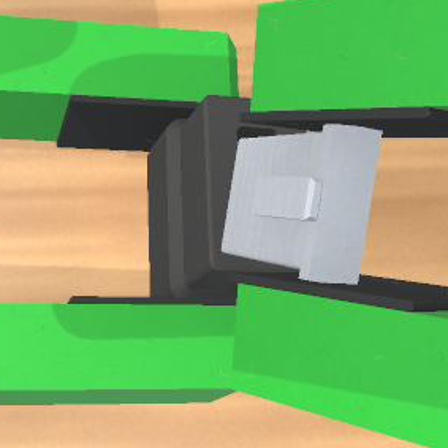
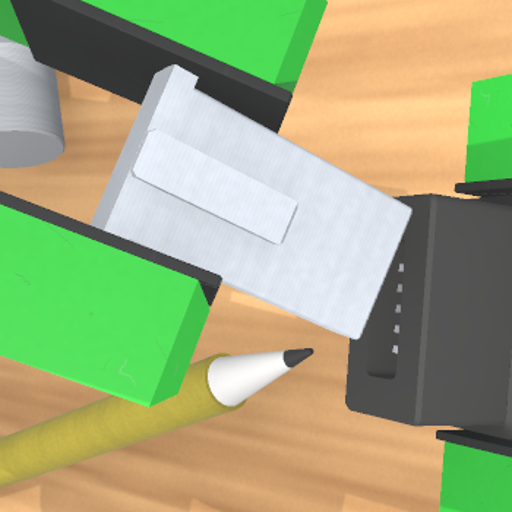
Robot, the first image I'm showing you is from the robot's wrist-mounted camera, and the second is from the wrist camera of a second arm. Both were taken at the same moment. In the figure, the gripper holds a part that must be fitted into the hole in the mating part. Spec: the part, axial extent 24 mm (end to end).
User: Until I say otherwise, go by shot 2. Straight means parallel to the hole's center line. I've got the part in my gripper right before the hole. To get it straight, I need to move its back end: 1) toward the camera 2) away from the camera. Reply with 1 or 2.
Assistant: 1
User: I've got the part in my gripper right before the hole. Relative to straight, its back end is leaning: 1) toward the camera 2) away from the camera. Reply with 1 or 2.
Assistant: 2
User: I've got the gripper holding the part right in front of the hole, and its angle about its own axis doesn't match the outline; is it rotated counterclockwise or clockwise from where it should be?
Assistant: It's rotated 6° clockwise from where it should be.
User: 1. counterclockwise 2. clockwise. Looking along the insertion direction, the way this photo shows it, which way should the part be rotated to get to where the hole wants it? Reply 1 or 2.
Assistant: 1
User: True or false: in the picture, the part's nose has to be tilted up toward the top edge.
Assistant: True
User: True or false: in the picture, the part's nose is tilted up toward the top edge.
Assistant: False
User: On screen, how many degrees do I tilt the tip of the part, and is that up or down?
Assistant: 18°, up
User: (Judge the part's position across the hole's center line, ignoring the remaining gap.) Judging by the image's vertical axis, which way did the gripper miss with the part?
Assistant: Up
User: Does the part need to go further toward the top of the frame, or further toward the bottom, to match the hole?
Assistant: Further toward the bottom
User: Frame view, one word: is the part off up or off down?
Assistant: up
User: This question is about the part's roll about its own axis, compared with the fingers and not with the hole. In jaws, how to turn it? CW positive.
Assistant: -6°
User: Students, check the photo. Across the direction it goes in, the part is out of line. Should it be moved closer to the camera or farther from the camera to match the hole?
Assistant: Farther
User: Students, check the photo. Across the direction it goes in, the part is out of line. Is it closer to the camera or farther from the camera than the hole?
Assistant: Closer
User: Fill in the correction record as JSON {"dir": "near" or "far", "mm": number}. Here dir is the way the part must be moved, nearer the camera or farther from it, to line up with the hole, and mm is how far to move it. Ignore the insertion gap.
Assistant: {"dir": "far", "mm": 2.8}
